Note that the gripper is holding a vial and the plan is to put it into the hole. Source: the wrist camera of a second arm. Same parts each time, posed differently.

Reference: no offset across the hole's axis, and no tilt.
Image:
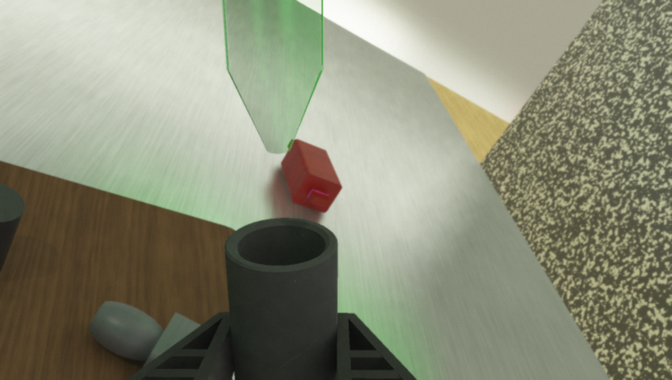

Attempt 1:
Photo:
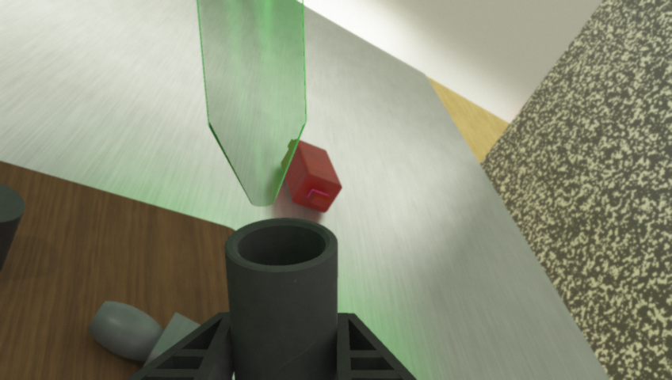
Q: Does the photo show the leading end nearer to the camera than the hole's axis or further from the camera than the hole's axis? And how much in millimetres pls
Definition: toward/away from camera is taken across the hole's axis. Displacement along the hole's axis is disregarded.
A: 4.9 mm nearer
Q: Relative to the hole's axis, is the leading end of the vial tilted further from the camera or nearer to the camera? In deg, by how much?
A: 1° nearer
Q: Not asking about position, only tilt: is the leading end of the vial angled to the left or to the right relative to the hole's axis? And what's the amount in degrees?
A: 1° right
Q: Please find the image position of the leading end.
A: (262, 202)
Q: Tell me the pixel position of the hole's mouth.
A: (281, 241)
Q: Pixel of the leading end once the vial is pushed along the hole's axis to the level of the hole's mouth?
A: (265, 255)

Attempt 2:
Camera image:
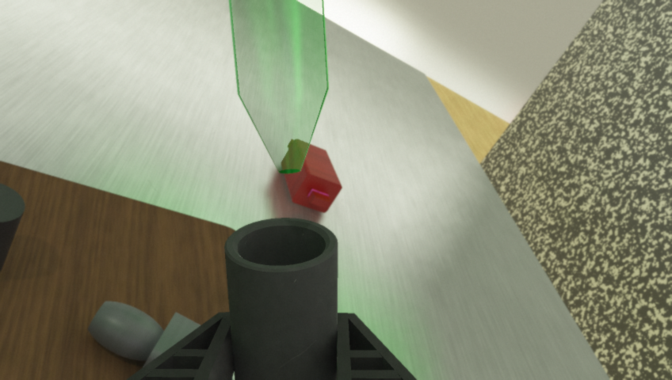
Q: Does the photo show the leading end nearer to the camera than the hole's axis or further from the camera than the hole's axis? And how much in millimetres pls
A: 1.6 mm further
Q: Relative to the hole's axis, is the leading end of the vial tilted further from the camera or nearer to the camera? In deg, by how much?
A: 10° nearer
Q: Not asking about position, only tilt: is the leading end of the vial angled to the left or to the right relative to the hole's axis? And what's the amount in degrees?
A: 3° right
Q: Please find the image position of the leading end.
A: (289, 171)
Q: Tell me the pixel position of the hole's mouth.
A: (281, 241)
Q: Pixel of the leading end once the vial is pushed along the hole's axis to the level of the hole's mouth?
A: (291, 236)
